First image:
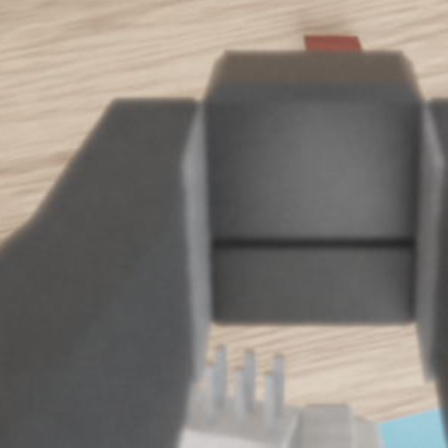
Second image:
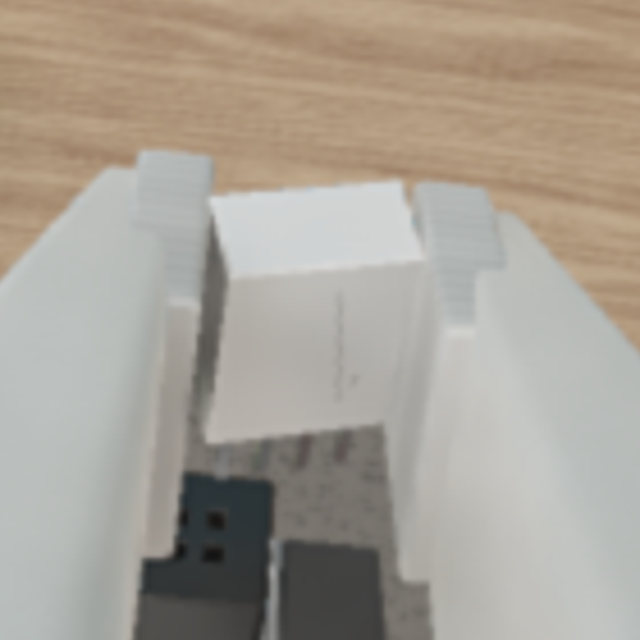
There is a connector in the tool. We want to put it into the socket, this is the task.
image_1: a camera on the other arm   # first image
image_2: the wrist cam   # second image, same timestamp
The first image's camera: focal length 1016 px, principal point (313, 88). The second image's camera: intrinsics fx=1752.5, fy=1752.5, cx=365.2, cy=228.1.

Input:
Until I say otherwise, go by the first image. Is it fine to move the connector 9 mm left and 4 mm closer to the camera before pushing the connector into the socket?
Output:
Not yet. That move goes the wrong way. Roll the connector 15 deg clockwise, as seen from its back end. Shift the connector 9 mm right and 4 mm closer to the camera. Then guide it straight in.

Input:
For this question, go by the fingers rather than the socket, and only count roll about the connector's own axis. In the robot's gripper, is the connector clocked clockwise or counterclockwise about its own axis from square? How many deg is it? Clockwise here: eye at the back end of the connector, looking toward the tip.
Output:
15 deg counterclockwise

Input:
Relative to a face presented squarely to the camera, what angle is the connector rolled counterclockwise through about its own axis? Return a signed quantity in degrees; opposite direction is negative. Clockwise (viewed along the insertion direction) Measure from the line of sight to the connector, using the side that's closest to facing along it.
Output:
20
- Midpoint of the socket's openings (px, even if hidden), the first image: (313, 293)
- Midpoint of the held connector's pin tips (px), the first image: (229, 357)
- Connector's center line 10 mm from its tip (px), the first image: (231, 431)
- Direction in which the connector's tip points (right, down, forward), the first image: [0.00, -0.95, -0.32]
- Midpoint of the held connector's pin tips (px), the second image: (276, 448)
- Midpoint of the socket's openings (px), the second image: (157, 530)
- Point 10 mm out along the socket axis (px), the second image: (163, 469)
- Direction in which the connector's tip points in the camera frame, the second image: [-0.14, 0.65, 0.74]
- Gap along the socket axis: 10 mm
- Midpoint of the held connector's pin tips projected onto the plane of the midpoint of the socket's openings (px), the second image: (264, 510)
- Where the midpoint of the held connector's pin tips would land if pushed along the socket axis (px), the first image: (227, 278)
